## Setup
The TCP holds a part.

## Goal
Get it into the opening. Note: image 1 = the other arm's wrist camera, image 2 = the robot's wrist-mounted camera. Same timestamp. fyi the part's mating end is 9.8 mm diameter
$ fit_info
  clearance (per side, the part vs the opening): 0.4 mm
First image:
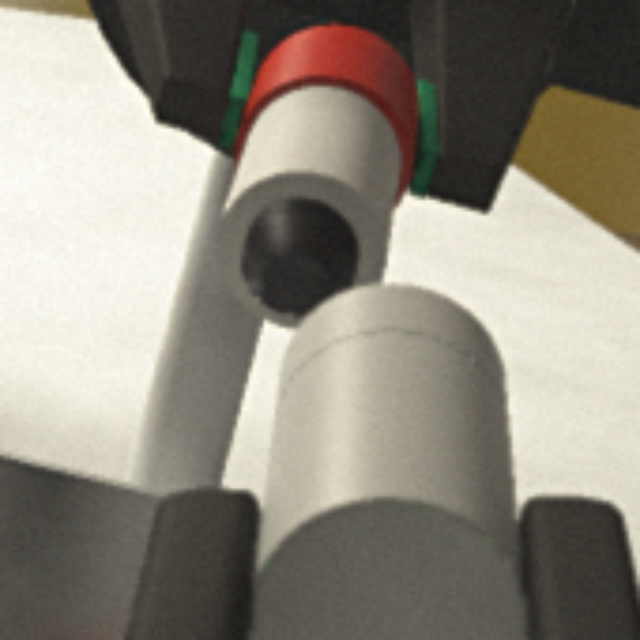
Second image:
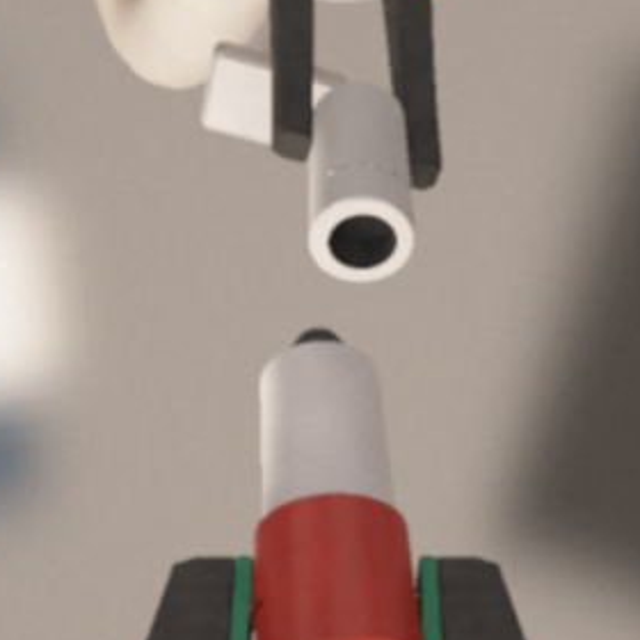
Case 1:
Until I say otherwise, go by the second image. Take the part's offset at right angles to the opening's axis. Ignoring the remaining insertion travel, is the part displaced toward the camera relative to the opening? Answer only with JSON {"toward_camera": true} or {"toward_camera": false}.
{"toward_camera": true}
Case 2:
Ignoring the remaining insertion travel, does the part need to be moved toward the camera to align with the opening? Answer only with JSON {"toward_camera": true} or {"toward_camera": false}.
{"toward_camera": false}
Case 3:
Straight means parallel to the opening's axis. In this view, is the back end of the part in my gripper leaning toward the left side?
No
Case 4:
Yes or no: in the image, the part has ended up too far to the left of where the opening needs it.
Yes
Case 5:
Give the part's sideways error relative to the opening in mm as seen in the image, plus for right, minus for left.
-6 mm
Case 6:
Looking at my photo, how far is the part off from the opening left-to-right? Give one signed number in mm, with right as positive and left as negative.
-6 mm
